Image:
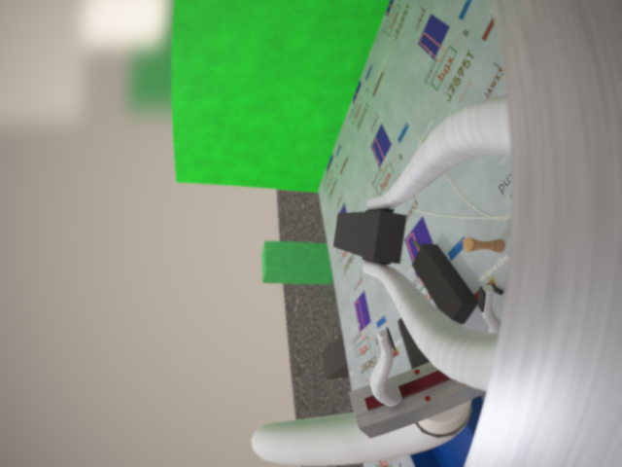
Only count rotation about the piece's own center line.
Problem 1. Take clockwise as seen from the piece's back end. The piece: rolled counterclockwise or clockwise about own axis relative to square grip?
Clockwise
